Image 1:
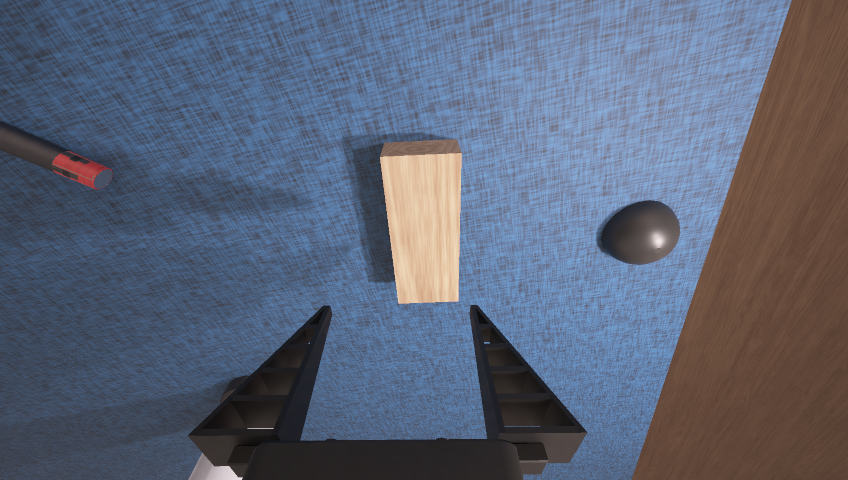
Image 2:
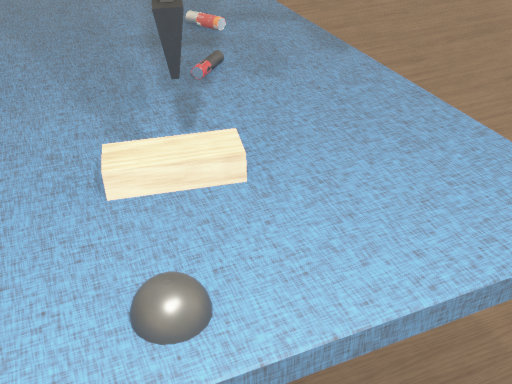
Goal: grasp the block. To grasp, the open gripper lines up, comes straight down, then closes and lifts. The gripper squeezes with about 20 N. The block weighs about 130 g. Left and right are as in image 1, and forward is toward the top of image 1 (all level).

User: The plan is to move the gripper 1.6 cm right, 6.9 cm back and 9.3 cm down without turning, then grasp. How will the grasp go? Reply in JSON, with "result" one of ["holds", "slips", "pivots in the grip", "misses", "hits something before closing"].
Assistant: {"result": "holds"}
